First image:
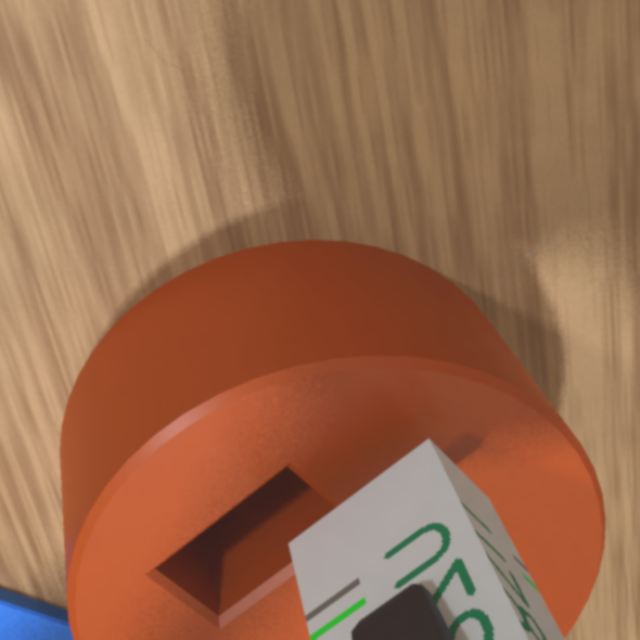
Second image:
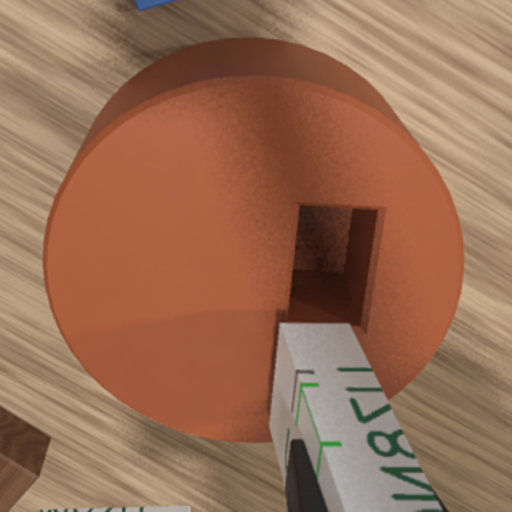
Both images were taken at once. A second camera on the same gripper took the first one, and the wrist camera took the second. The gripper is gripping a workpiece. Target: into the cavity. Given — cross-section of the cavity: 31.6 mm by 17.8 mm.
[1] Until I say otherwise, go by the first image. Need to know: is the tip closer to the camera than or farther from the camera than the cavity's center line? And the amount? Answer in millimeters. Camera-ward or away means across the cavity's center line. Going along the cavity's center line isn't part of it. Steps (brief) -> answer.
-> The first image: tip at x=387, y=520, cavity at x=253, y=549
The second image: tip at x=307, y=376, cavity at x=331, y=270
Let g be the gap along the axis, d the offset away from the first image's camera, and s the offset to the right in the first image
s ≈ 23.5 mm
In the first image it looks 0.8 mm out along the axis: 0.7 g + 0.71 d - 0.06 s = 0.8
In the second image it looks 23.0 mm out along the axis: 0.5 g - 0.61 d + 0.62 s = 23.0
Solving: g = 9.4 mm, d = -6.1 mm
Final answer: Closer, 6.1 mm
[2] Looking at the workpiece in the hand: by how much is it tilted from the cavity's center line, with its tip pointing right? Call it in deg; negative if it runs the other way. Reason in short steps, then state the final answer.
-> Tip at x=387, y=520
10 mm back along its center line: x=402, y=559
If it were straight, that would be at x=406, y=563
The difference has a component of 3.0 px left
At about 6.37 px/mm, that's 3.0 / 6.37 = 0.5 mm
Its rear end leans asin(0.5 / 10) = 3° that way, so its tip points right
Final answer: 3
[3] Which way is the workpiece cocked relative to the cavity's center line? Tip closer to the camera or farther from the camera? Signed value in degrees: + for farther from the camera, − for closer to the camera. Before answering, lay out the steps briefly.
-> If it were straight, the workpiece would be seen about 45° from end-on
It's seen about 39° from end-on
Its rear end leans 45 - 39 = 6° closer to the camera, so its tip points farther from the camera
Final answer: 6
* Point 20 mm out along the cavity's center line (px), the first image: x=276, y=636
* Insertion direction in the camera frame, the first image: [-0.08, -0.46, 0.89]
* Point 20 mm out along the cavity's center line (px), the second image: x=344, y=316
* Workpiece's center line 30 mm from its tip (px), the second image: x=341, y=468
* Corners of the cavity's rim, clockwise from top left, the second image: x=300, y=207, x=379, y=212, x=361, y=329, x=287, y=324
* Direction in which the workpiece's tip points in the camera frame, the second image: [0.00, -0.38, 0.92]
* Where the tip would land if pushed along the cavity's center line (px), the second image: x=303, y=353
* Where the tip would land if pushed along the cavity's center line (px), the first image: x=371, y=483
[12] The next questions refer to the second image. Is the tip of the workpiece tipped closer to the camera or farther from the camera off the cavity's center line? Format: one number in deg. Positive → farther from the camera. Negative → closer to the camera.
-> -2
